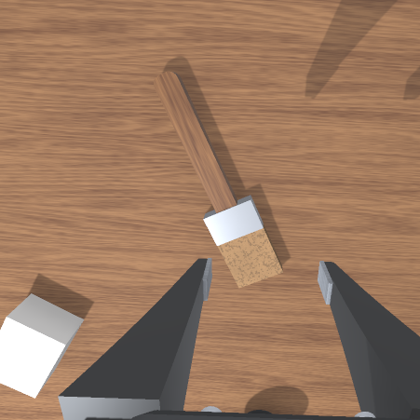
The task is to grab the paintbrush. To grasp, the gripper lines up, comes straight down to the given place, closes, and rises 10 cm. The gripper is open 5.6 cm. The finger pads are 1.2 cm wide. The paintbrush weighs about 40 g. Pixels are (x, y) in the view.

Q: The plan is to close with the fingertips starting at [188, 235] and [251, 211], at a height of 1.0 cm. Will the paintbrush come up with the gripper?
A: No.
